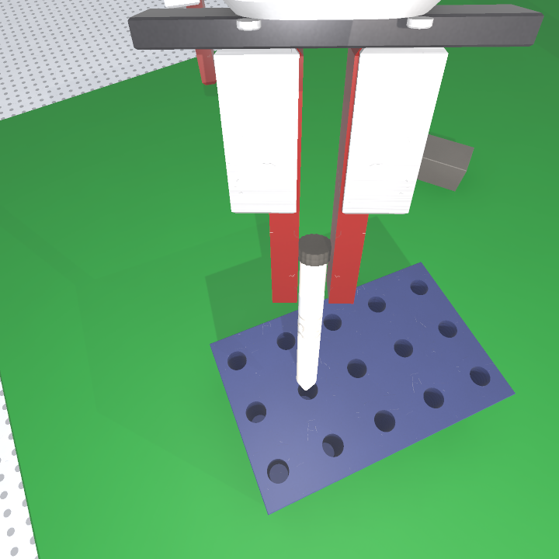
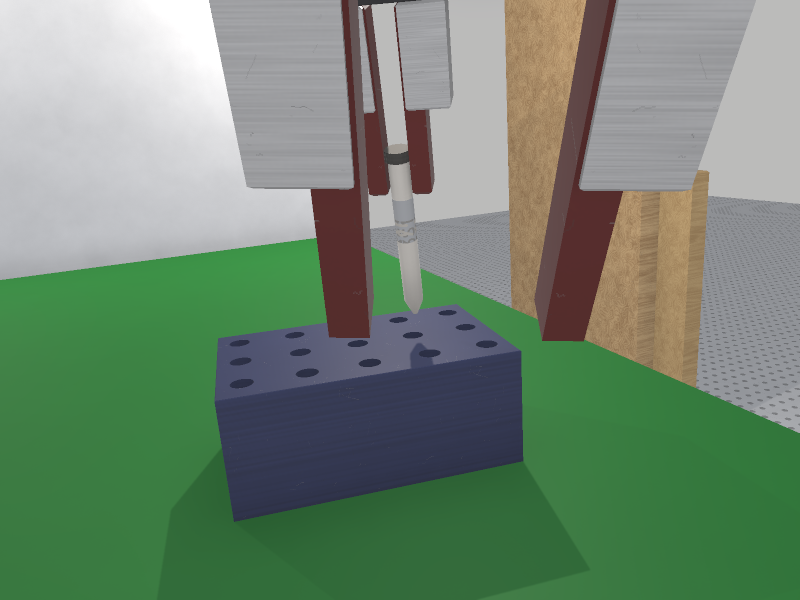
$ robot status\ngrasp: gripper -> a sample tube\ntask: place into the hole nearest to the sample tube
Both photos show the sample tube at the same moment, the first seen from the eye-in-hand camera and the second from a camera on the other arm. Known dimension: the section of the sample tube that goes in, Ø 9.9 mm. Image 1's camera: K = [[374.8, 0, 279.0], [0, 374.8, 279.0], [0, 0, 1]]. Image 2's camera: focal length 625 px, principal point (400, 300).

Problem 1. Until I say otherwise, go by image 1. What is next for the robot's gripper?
Tilt the sample tube's top 18.7° toward the bottom of the picture, pivoting on its lower end. Shift the sample tube 2 mm to the right and 2 mm toward the top of the picture. Then guide it straight in.
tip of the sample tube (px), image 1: (305, 388)
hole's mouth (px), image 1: (307, 389)
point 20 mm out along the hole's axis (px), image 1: (310, 380)
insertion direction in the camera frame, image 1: [0.01, 0.49, 0.87]
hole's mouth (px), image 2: (412, 335)
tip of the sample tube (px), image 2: (415, 312)
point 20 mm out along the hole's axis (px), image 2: (410, 299)
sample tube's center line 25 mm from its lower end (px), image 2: (410, 272)
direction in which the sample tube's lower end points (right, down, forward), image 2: [0.10, 0.82, 0.56]
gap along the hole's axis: 12 mm
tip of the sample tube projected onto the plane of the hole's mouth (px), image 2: (416, 333)
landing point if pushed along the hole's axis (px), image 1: (304, 393)
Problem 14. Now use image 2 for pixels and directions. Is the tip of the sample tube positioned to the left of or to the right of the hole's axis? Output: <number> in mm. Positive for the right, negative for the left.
2
